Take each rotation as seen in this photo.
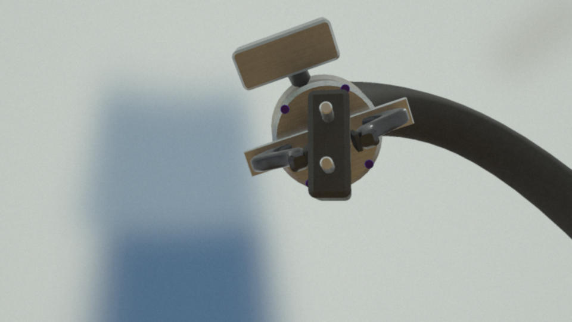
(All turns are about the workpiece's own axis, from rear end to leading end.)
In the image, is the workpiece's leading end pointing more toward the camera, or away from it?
toward

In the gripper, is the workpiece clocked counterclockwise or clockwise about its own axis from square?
clockwise

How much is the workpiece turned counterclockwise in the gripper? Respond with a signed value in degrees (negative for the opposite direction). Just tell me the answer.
-17
